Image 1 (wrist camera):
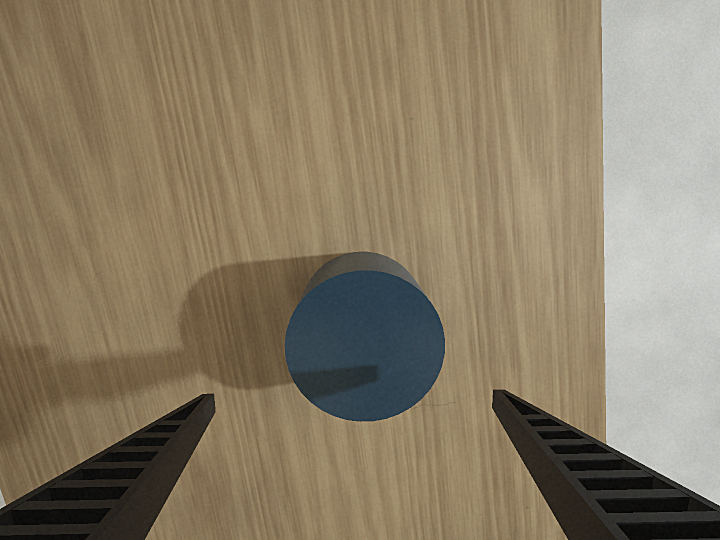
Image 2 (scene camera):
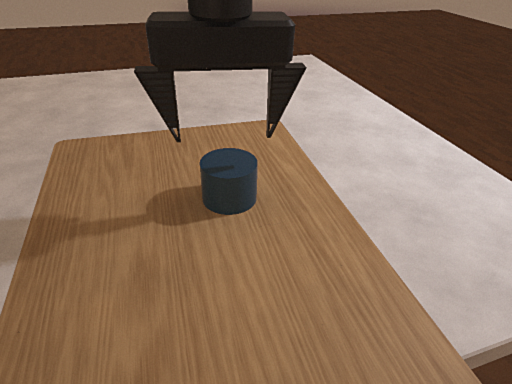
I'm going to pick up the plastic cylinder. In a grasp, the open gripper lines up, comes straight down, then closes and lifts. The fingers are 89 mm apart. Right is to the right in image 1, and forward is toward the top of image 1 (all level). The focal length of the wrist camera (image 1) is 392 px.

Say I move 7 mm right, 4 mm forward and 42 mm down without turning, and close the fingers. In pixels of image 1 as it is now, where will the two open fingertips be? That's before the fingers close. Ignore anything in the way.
(264, 340) and (474, 338)

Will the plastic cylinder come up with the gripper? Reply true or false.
true

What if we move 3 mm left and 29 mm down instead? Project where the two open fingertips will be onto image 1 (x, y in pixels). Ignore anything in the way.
(232, 364) and (459, 361)

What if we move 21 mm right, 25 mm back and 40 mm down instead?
(299, 406) and (503, 403)

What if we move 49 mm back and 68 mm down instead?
(267, 420) and (440, 417)

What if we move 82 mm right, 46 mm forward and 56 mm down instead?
(437, 239) and (637, 237)

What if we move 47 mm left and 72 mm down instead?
(169, 327) and (349, 325)

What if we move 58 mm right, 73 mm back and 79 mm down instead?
(379, 447) and (538, 444)

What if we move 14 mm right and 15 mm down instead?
(268, 381) and (517, 377)
